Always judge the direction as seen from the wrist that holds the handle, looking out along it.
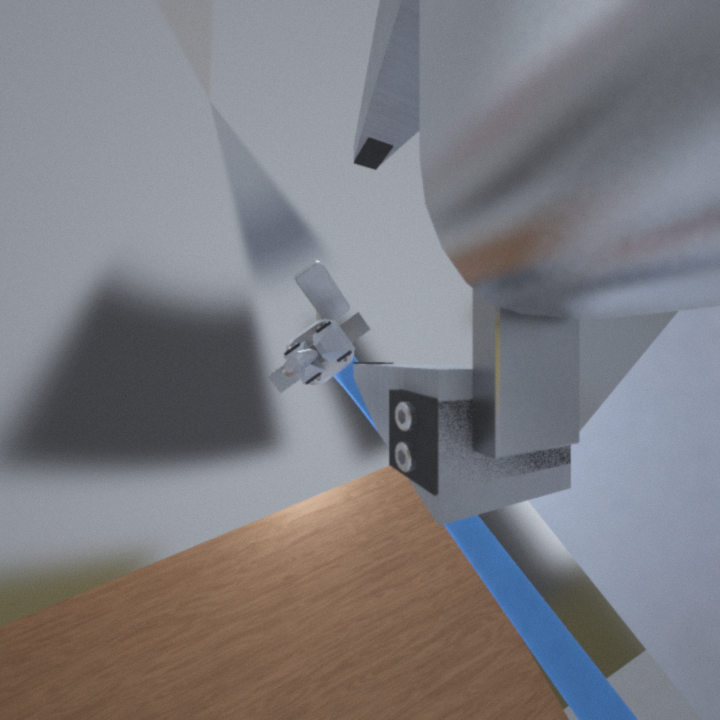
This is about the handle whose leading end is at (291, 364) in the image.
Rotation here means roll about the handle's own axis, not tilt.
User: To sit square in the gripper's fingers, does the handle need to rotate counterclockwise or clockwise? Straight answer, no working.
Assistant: Counterclockwise
